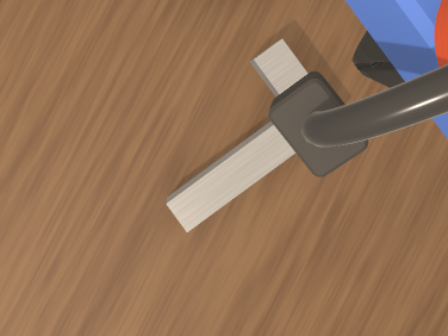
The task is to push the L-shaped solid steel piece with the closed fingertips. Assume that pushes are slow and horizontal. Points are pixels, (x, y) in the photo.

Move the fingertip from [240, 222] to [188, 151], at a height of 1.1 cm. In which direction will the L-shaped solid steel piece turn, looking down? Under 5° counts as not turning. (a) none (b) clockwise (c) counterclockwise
b

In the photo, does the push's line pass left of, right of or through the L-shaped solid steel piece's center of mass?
Left of it

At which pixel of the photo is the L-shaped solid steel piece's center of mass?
[259, 138]

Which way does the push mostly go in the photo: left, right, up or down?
up
